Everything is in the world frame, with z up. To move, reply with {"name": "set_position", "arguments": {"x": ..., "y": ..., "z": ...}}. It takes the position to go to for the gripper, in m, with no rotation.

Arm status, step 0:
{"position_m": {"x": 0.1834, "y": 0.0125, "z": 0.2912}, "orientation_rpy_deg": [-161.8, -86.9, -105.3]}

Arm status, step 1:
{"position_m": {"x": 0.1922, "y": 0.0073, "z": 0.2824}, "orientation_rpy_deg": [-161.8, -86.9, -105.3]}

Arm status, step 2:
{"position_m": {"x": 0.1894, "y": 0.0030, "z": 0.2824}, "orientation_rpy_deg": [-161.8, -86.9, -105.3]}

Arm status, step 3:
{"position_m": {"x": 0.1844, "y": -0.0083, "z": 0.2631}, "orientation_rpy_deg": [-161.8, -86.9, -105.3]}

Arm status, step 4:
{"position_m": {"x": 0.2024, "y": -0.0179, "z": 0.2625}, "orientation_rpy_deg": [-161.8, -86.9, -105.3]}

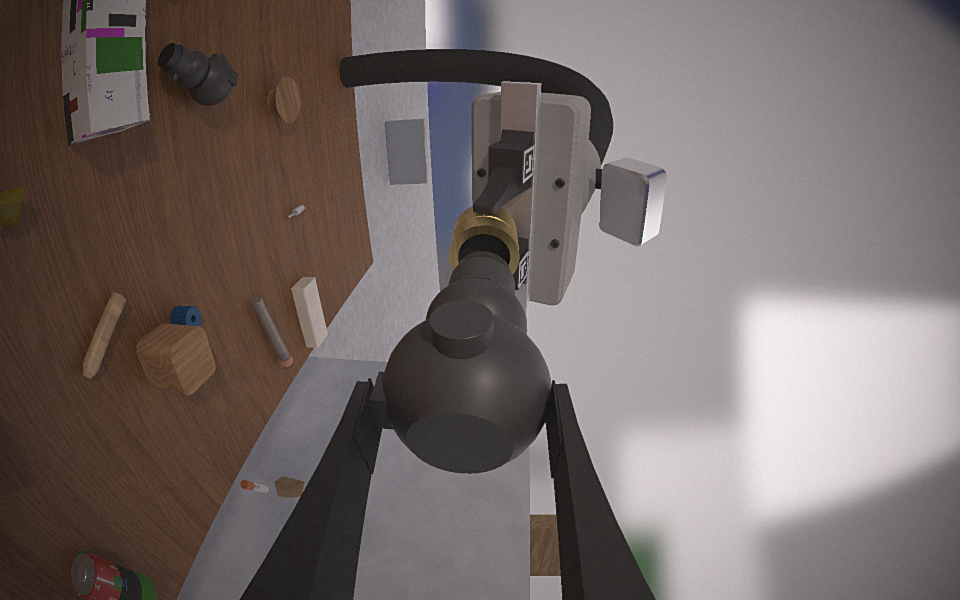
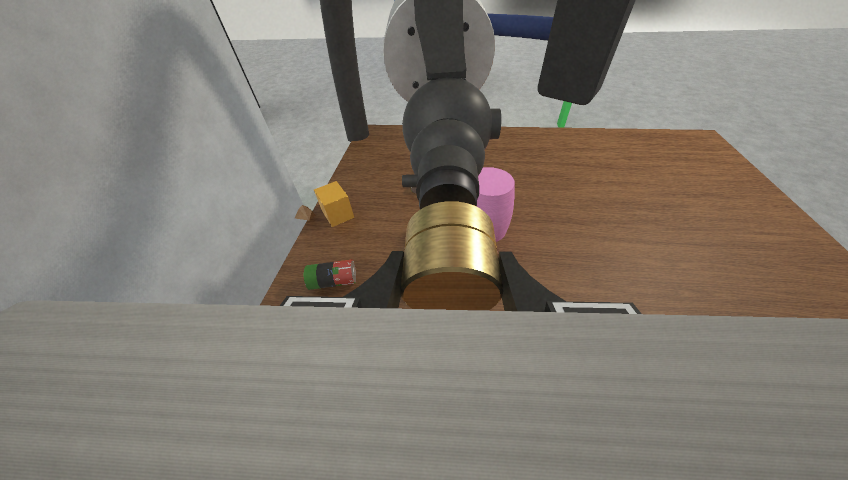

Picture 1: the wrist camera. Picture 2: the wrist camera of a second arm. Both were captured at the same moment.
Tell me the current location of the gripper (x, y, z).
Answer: {"x": 0.2024, "y": -0.0179, "z": 0.2625}
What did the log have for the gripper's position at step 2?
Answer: {"x": 0.1894, "y": 0.0030, "z": 0.2824}
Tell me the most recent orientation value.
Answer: [-161.8, -86.9, -105.3]
